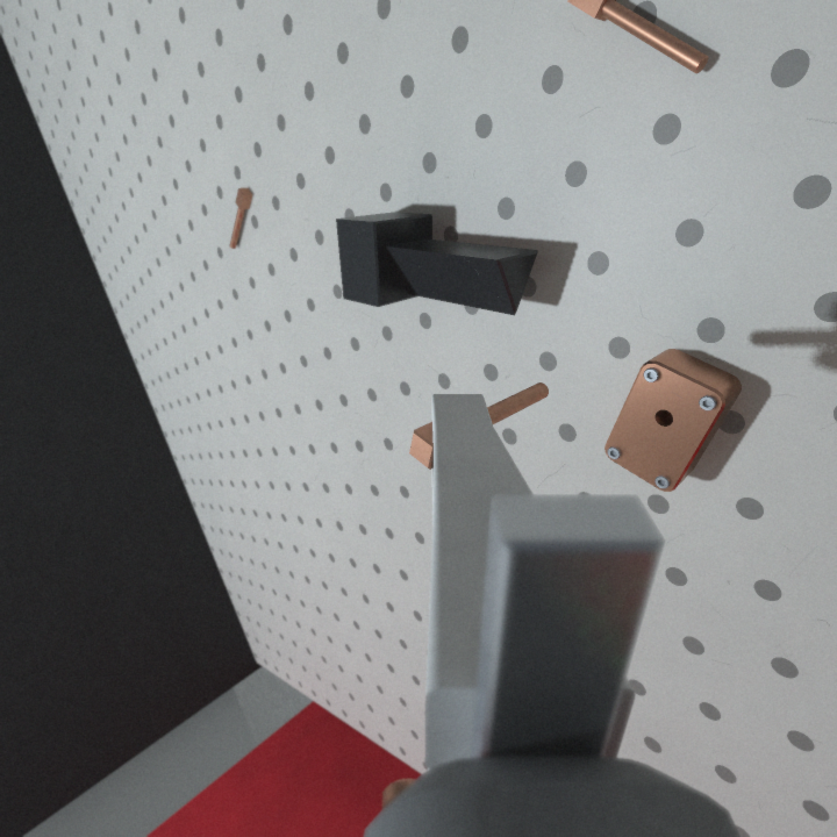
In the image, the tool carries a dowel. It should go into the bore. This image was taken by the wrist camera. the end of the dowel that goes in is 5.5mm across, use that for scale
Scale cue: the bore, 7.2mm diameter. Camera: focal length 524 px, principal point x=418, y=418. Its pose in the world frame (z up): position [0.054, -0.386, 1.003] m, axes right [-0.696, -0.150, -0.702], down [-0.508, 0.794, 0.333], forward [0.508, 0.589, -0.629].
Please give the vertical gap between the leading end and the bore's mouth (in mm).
60.5
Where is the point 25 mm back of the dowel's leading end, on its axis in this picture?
x=496, y=412
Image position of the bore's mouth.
x=664, y=418
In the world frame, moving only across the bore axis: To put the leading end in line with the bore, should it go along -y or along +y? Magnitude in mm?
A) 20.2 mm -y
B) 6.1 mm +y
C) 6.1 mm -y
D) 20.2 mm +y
D
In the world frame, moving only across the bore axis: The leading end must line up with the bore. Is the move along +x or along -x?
-x
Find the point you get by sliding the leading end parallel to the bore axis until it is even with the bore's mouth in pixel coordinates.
x=624, y=345
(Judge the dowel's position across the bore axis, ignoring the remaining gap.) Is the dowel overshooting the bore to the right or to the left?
left
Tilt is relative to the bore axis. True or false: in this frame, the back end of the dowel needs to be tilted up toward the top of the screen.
False
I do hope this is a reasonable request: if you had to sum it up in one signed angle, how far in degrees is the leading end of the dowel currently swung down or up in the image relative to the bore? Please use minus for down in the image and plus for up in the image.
-2°
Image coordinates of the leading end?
x=542, y=390
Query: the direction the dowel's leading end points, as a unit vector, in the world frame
[-0.01, 0.03, -1.00]
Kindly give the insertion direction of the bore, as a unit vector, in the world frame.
[0.00, 0.00, -1.00]
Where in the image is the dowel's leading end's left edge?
x=535, y=387
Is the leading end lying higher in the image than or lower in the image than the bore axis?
Higher
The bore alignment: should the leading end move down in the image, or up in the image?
Down
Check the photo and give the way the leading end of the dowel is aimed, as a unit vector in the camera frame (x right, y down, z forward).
[0.70, -0.31, 0.64]
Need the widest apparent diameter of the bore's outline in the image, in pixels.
19
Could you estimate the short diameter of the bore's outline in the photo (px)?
16
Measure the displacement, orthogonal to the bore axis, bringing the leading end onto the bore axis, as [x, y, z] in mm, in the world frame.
[-26.4, 20.2, 0.0]
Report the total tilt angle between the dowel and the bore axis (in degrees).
2
